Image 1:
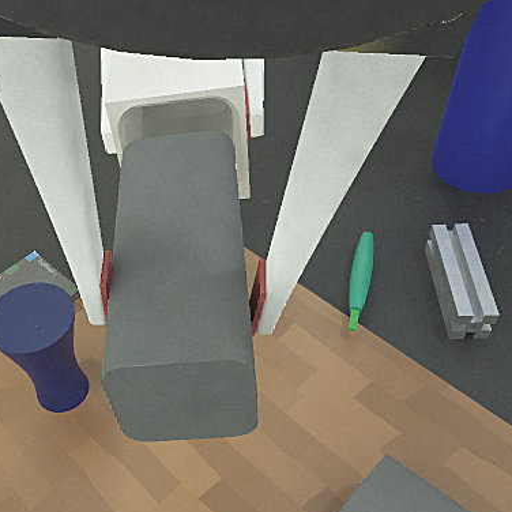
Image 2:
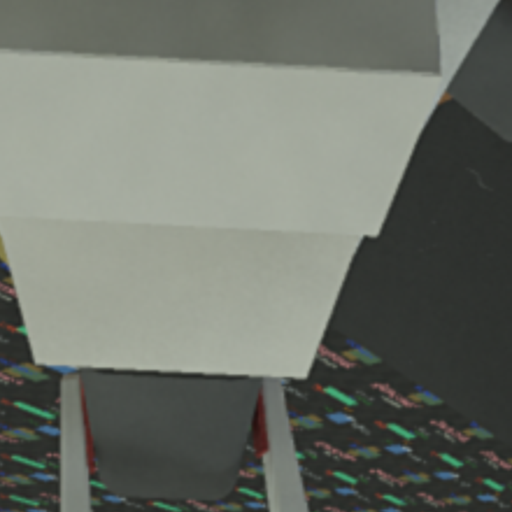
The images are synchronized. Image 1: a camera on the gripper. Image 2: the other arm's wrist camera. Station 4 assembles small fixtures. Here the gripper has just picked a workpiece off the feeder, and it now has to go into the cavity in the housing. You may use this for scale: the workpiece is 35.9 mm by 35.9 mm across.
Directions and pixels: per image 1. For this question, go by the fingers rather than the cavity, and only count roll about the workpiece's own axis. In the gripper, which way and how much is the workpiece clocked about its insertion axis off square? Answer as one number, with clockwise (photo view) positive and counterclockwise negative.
-9.4°
